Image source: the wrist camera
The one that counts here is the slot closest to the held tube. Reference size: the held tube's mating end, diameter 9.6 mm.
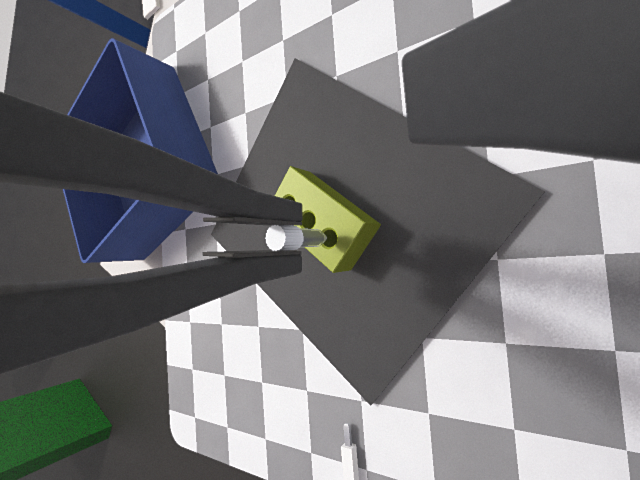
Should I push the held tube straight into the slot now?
Yes. It's lined up and straight, so slide it straight in.
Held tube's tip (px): [325, 237]
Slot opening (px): [328, 238]
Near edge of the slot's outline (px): [336, 238]
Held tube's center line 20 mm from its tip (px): [304, 237]
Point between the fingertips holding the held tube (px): [287, 238]
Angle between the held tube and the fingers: 0°
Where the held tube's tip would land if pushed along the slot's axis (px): [328, 238]
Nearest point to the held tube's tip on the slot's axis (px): [325, 238]
